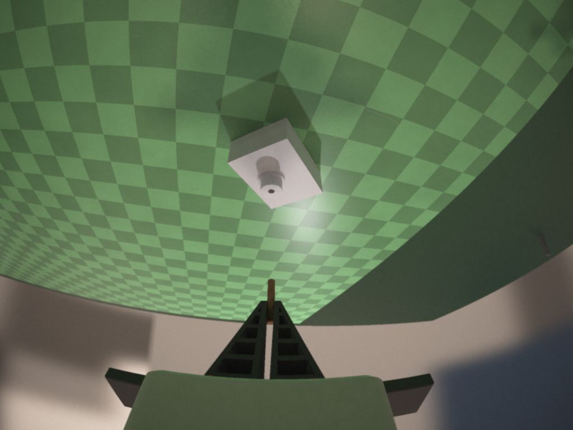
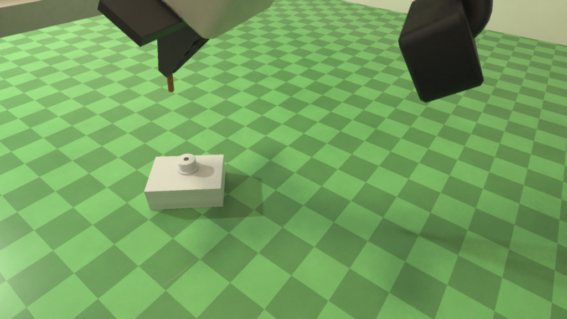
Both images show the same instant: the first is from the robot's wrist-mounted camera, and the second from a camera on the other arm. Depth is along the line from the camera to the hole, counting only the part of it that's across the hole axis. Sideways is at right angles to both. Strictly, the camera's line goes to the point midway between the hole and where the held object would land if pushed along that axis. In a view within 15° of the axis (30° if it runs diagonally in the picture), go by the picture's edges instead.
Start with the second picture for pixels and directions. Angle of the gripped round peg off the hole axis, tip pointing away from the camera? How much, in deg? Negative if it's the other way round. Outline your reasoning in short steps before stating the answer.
Tip at (171, 91)
10 mm back along its center line: (169, 78)
If it were straight, that would be at (168, 78)
The difference has a component of 0.4 px closer to the camera
At about 0.6 px/mm, that's 0.4 / 0.6 = 0.7 mm
Its tail end leans asin(0.7 / 10) = 4° that way, so its tip points farther from the camera
Answer: 4
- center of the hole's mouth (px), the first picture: (271, 191)
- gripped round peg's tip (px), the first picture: (271, 280)
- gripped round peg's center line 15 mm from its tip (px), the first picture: (270, 303)
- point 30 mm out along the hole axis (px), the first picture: (270, 228)
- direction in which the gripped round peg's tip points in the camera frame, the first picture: [-0.01, -0.76, 0.65]
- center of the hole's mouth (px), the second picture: (186, 158)
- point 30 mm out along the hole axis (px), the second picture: (180, 130)
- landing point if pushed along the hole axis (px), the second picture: (185, 159)
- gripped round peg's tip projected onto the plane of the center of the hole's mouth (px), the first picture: (272, 191)
